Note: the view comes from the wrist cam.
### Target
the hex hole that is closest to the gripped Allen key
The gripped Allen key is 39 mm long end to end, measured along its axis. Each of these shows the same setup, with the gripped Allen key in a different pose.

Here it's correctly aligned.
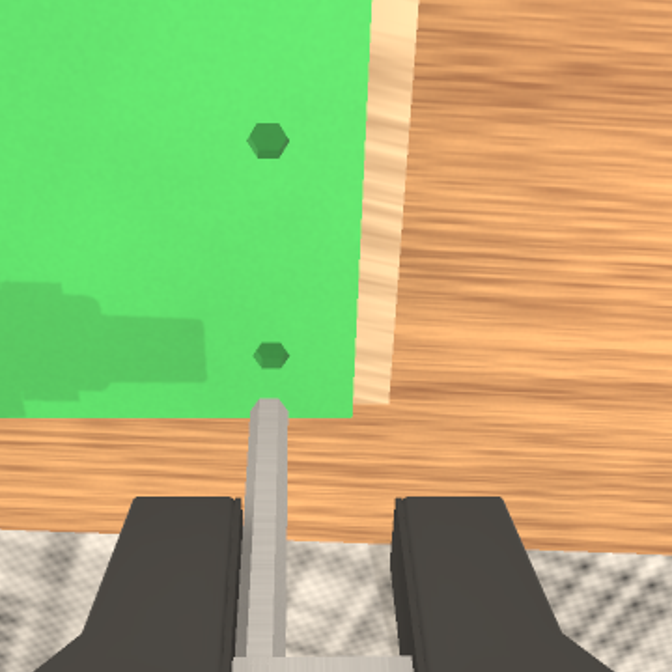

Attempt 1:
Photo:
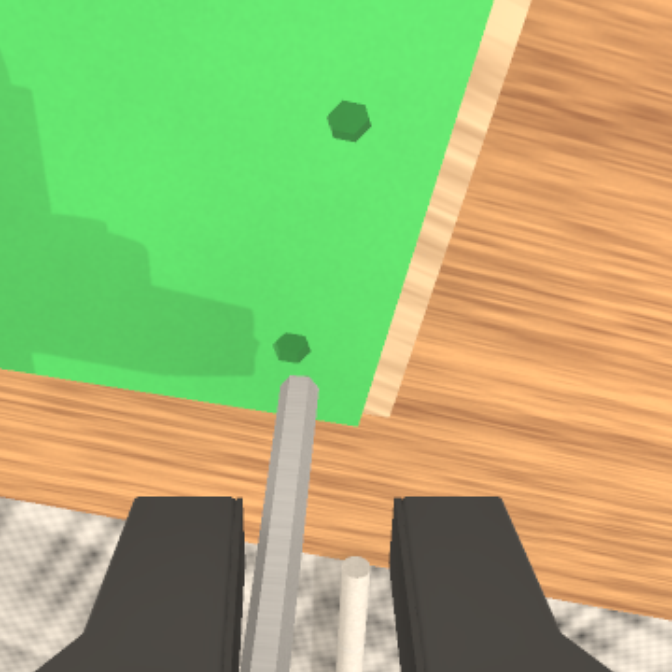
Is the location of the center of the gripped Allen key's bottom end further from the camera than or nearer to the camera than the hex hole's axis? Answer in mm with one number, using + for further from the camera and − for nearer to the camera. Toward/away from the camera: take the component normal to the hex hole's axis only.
+0.8
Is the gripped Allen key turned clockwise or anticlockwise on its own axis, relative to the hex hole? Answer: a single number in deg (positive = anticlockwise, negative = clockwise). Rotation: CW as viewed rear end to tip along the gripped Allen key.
+11.7
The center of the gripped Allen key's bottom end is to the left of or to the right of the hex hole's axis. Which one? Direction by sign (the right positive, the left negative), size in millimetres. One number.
+0.9
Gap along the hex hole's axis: 6.2 mm

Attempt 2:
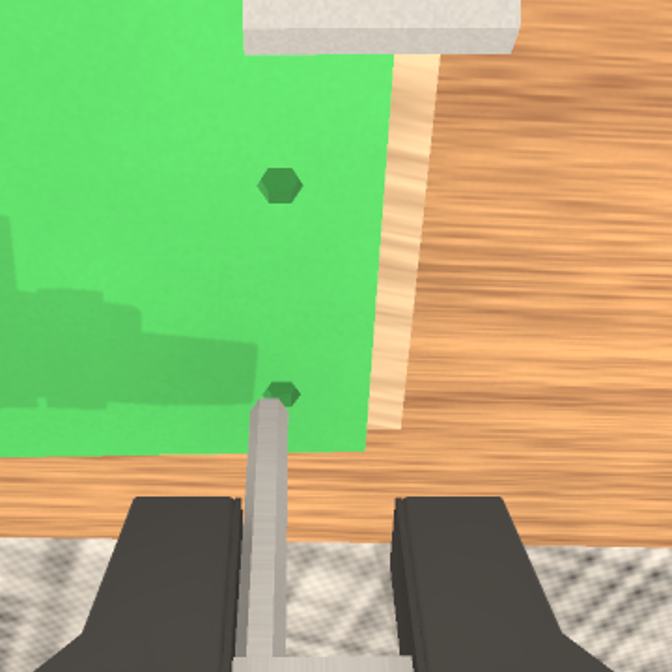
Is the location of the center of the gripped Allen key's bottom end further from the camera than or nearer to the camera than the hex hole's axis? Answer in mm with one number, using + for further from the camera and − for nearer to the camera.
-1.2
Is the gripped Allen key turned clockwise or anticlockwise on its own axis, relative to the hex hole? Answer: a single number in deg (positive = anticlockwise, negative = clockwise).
0.0
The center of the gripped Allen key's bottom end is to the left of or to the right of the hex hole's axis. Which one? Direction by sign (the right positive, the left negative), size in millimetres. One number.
-1.5
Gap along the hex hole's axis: 3.8 mm
